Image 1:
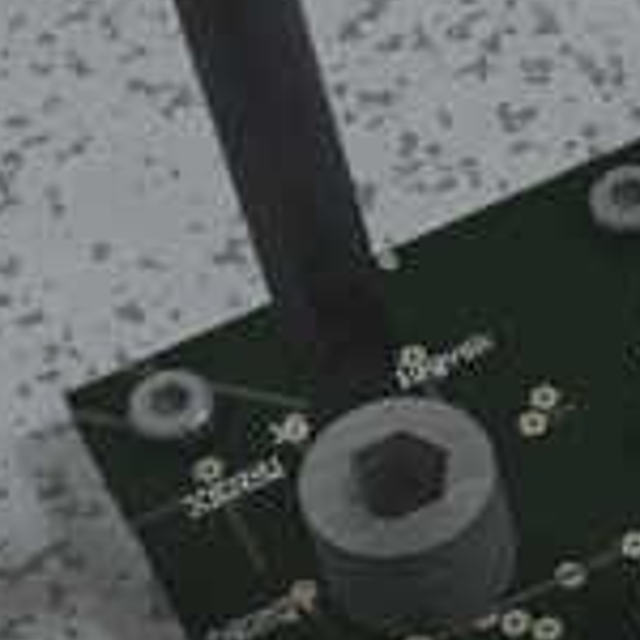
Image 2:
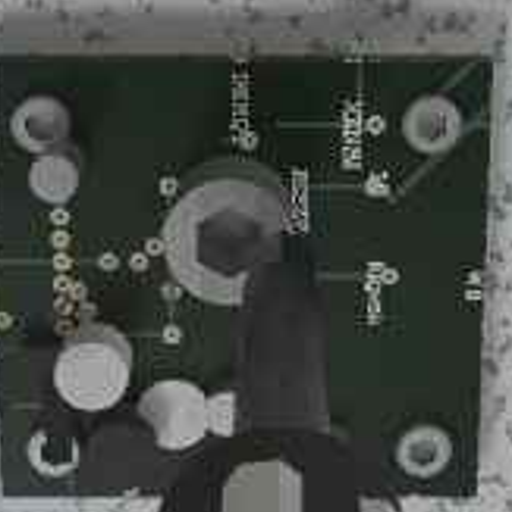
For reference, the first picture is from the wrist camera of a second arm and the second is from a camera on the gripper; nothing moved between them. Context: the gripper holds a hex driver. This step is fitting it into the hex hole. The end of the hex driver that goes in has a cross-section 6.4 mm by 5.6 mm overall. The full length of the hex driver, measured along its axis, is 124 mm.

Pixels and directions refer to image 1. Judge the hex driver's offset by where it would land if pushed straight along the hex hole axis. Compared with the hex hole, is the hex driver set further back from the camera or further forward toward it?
Further back
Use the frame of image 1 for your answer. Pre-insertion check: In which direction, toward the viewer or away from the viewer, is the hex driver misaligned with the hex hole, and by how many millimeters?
Away from the viewer, 4.5 mm
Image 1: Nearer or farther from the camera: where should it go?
nearer
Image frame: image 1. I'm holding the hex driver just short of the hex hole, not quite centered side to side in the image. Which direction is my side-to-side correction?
Rightward.
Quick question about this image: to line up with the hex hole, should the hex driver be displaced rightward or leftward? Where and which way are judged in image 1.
It should be displaced rightward.
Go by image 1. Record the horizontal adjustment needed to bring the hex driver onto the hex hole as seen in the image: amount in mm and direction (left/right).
0.8 mm right
